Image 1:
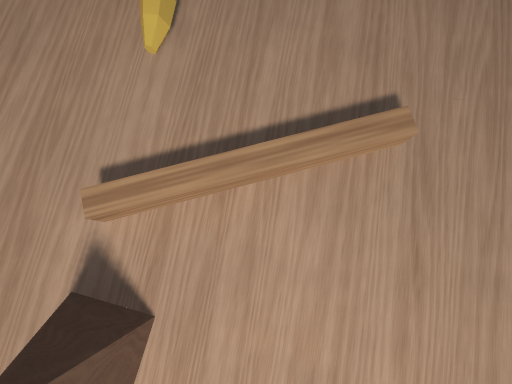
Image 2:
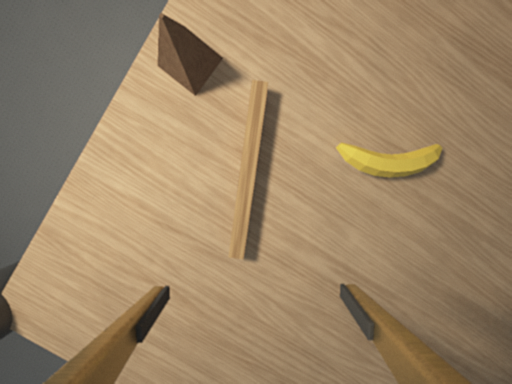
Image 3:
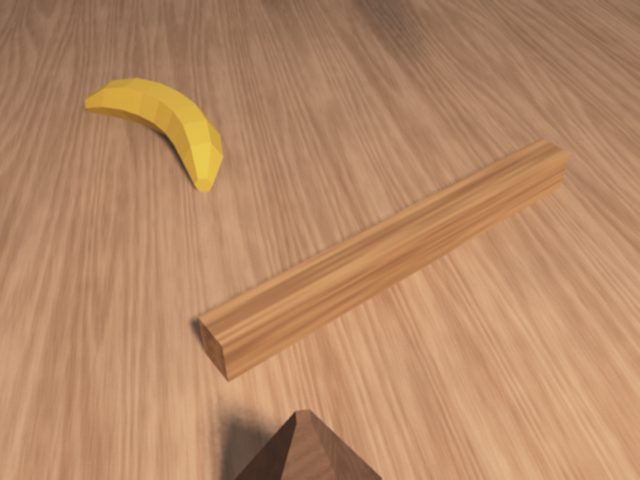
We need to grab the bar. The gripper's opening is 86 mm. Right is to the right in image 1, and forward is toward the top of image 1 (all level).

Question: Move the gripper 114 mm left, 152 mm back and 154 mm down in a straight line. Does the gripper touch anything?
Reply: No.
